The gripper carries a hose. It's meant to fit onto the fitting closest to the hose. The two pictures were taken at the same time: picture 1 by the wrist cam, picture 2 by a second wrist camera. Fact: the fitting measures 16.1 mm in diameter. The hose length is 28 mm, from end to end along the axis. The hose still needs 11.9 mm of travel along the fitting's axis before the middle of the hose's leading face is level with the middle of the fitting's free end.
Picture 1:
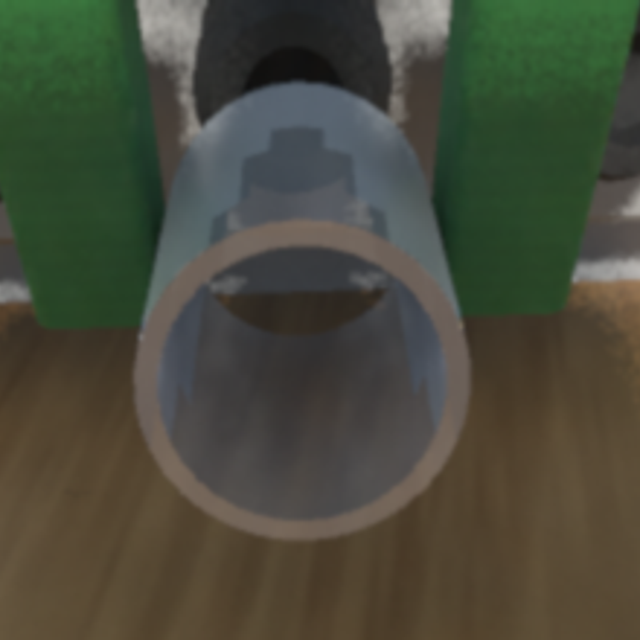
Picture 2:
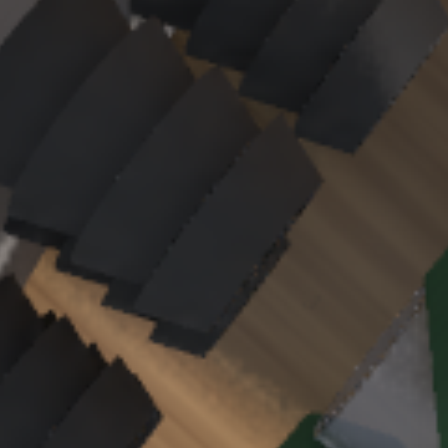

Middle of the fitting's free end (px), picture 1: (293, 104)
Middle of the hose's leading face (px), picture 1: (298, 226)
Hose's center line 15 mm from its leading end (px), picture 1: (300, 304)
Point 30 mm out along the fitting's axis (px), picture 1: (299, 237)
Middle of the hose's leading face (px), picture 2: (377, 350)
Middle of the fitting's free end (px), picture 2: (247, 301)
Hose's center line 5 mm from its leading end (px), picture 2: (421, 384)
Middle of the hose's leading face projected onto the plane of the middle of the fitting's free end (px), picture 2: (272, 270)
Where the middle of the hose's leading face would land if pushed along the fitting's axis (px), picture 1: (296, 176)
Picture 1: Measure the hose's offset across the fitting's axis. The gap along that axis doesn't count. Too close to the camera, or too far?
Too far.
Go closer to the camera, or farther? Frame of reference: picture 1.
Closer.
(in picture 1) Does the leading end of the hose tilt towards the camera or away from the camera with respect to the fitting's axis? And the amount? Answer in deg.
0.0°
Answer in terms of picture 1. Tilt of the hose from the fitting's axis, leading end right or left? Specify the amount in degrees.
0.5° right
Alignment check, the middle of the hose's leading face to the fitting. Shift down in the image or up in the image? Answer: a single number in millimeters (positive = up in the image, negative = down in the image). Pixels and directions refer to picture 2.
-3
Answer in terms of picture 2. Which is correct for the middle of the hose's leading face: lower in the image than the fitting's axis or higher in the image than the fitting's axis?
Higher
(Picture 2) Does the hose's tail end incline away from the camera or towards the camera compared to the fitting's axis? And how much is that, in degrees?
0.3° away
